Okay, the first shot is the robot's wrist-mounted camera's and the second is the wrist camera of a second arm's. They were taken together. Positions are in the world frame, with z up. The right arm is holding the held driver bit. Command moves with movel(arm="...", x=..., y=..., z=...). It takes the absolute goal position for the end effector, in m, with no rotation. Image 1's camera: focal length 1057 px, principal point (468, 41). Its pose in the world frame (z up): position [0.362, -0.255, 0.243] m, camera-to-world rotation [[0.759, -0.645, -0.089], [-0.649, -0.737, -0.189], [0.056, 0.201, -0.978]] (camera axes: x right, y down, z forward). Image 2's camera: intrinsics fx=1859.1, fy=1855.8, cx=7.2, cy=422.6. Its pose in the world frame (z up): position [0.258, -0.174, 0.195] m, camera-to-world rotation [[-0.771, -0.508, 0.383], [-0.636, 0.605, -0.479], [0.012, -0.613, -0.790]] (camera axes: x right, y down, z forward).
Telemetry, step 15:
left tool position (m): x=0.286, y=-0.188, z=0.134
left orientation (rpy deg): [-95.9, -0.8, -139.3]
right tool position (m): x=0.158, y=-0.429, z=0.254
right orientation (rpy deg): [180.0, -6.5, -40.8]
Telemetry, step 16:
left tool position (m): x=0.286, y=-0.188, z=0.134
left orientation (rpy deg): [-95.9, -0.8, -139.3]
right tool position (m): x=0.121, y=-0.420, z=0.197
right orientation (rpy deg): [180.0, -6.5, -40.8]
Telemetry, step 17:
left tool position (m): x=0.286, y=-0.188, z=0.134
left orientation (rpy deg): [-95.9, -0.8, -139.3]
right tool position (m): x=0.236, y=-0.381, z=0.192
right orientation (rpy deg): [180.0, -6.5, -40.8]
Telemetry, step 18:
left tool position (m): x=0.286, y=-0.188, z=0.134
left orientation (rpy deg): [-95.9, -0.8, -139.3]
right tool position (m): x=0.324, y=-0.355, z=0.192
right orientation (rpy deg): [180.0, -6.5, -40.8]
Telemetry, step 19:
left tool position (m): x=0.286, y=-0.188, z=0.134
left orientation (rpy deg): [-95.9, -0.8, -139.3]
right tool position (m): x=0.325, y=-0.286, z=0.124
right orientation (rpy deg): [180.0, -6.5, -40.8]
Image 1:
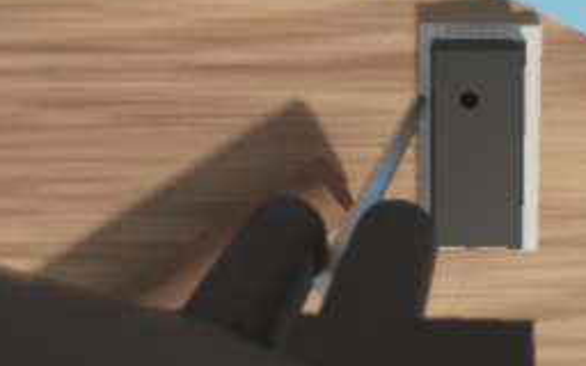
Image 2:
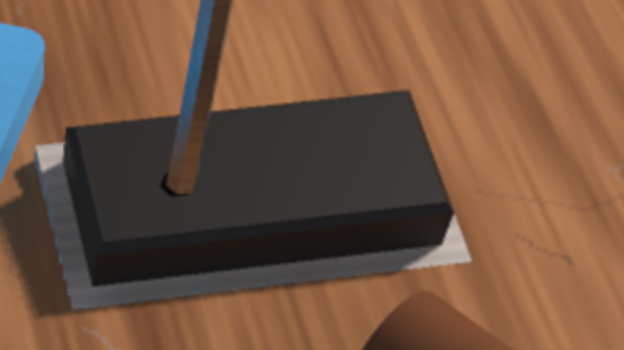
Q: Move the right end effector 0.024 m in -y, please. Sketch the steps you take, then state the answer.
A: Now at x=0.325, y=-0.286, z=0.124
Move by x=0.000, y=-0.024, z=0.000
x: 0.325 + 0.000 = 0.325
y: -0.286 - 0.024 = -0.310
z: 0.124 + 0.000 = 0.124
Answer: movel(arm="right", x=0.325, y=-0.310, z=0.124)
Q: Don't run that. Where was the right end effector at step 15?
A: x=0.158, y=-0.429, z=0.254
